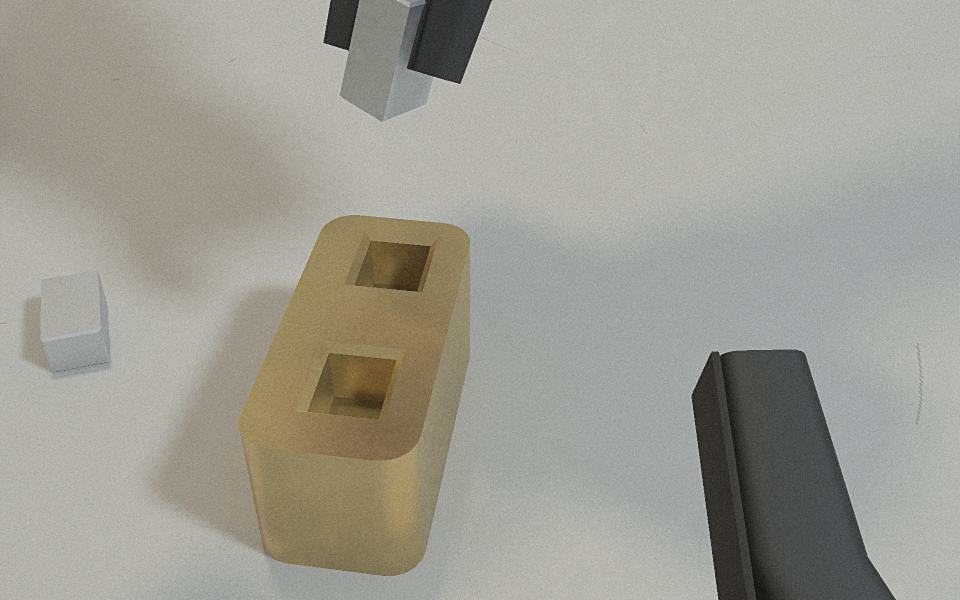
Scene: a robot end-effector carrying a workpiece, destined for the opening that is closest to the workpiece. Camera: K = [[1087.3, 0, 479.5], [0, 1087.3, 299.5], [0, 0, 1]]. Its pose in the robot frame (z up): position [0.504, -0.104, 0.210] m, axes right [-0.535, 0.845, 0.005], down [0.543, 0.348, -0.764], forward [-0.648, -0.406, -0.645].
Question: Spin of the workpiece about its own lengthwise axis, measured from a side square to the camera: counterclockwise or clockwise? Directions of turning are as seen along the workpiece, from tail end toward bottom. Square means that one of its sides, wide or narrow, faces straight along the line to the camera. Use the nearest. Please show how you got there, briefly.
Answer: Across its bottom, its midline runs from [364, 90] to [402, 113]
Square to the camera, that would run from [358, 96] to [407, 108]
So it's rolled about 33° clockwise
=> Clockwise

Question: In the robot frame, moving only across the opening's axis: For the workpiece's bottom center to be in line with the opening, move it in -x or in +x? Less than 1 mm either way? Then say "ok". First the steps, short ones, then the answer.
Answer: Move right ≈ 0.1 mm, along [-0.61, 0.79, 0.00]
Move away from the camera ≈ 3.1 mm, along [-0.79, -0.61, 0.00]
x: 0.1 × -0.61 + 3.1 × -0.79 = -2.5 mm
=> -x

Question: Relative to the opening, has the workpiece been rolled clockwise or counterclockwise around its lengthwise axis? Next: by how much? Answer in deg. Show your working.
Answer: Across its bottom, its midline runs from [364, 90] to [402, 113]
Matched to the opening, that would run from [358, 94] to [407, 109]
So it's rolled about 27° clockwise
=> Clockwise, 27 degrees

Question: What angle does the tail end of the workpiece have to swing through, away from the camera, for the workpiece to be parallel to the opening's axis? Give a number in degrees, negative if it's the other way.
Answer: -2

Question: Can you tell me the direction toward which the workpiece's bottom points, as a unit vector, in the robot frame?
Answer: [0.18, -0.19, -0.97]

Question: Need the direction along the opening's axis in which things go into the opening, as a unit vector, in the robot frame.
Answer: [0.00, 0.00, -1.00]

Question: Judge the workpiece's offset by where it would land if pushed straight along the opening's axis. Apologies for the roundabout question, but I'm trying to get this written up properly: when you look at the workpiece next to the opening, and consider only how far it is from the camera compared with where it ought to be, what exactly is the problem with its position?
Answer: It's too close to the camera

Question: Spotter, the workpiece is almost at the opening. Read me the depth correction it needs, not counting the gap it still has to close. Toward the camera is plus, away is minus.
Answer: -3.1 mm

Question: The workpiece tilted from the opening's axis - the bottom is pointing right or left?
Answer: Left

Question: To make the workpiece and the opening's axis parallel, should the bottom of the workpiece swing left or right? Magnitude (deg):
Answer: Right, 15 degrees

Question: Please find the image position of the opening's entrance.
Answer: [392, 260]

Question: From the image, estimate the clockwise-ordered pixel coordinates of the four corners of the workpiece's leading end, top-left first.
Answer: [343, 98], [384, 83], [421, 106], [381, 122]

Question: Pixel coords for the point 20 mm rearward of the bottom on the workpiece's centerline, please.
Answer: [402, 19]

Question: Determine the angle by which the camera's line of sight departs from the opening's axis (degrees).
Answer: 52 degrees

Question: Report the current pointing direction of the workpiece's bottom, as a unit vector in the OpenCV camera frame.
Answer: [-0.26, 0.77, 0.58]

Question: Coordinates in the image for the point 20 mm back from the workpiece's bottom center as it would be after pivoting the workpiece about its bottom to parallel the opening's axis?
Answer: [378, 18]

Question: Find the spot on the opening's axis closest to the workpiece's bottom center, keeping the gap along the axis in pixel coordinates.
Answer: [383, 95]

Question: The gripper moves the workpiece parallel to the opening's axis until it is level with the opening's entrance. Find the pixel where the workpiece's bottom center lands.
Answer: [392, 267]
